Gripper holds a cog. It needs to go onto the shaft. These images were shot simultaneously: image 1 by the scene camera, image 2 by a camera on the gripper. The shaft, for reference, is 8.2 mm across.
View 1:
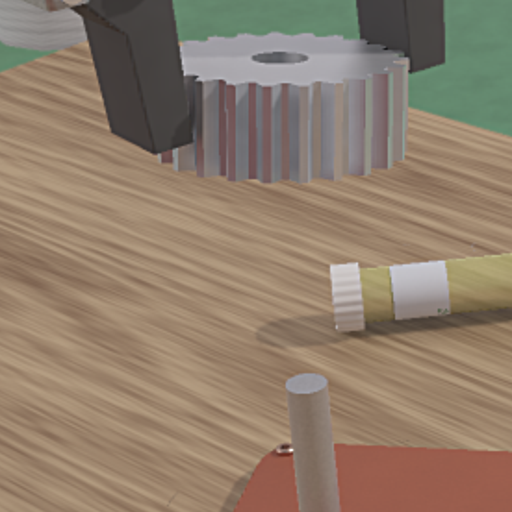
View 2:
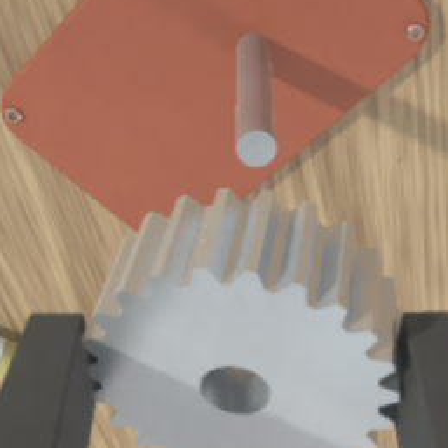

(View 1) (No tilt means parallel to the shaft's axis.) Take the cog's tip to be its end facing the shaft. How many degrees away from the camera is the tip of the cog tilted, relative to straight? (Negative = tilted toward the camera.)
-8°

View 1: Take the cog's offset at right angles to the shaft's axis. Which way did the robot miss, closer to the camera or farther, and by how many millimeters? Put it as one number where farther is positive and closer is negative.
+3 mm

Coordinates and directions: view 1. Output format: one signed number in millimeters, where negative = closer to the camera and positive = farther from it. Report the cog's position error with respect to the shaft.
3

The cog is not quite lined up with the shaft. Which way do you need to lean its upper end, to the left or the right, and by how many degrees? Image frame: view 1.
To the left, 6°

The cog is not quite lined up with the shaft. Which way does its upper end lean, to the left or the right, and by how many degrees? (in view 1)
To the right, 6°

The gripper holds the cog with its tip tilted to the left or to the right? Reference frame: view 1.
The tip is tilted to the left.
